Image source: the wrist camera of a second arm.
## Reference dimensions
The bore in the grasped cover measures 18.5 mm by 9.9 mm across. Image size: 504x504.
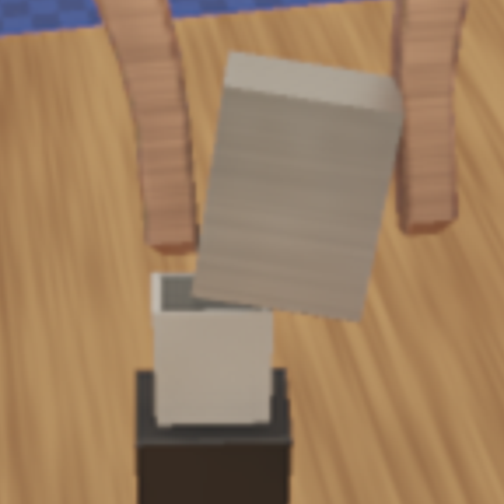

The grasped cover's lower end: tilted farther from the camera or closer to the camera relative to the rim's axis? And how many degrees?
Closer, 17°

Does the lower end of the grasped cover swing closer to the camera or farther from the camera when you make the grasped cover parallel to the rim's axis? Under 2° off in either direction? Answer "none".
Farther

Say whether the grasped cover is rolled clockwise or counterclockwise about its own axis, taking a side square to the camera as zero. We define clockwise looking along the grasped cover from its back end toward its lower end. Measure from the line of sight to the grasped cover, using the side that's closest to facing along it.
Counterclockwise

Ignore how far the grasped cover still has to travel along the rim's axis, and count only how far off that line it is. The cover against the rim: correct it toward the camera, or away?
away

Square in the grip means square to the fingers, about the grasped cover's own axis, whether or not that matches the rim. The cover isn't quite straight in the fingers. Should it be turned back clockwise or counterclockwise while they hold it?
It should be turned back counterclockwise, 7 degrees.

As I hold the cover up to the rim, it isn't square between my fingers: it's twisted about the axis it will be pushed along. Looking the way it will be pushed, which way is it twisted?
Clockwise

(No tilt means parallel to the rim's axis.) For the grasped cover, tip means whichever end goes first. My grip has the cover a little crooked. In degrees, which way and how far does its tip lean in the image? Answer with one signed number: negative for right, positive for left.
7°

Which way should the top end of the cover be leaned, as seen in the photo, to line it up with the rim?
Left

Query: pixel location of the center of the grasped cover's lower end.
[276, 286]

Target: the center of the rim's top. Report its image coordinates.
[212, 292]

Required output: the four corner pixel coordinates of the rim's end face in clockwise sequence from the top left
[152, 273], [270, 270], [273, 311], [152, 314]

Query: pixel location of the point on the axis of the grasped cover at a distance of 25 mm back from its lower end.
[307, 117]

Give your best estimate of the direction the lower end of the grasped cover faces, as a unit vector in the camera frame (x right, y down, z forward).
[-0.14, 0.90, 0.41]

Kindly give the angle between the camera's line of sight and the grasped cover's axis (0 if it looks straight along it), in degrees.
63°

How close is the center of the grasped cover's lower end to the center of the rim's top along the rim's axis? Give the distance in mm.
4.8 mm

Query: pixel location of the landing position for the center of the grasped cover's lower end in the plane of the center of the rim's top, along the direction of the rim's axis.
[275, 312]

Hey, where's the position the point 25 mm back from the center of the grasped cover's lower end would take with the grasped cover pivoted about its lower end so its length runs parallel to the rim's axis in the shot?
[283, 143]
